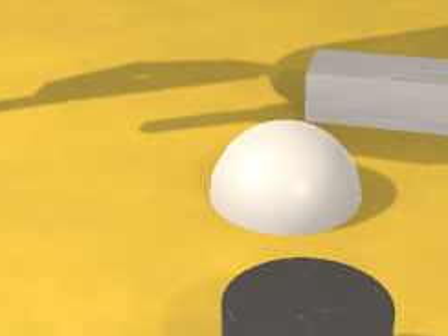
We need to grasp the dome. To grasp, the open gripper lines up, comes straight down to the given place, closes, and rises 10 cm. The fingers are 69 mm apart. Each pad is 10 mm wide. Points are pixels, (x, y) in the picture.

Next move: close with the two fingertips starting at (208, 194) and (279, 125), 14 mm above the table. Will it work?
No
